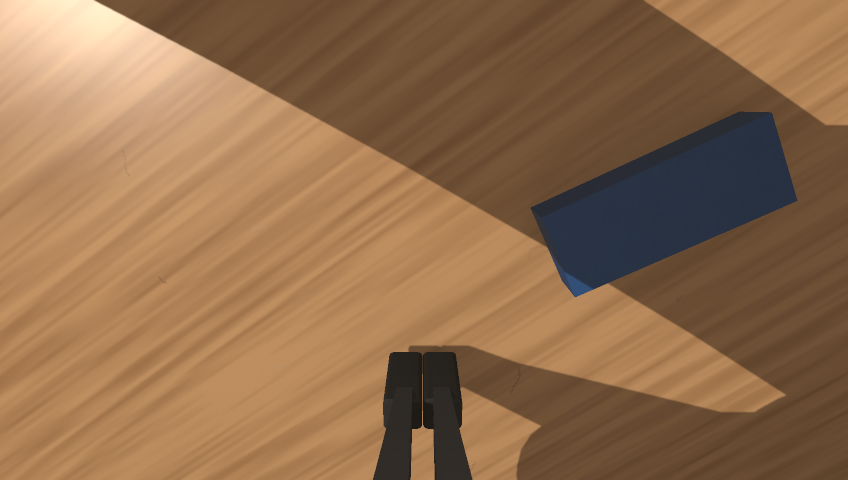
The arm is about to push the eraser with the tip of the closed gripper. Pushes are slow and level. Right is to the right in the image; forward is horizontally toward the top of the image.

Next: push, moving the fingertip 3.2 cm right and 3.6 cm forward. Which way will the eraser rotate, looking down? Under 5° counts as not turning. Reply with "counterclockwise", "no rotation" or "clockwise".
clockwise
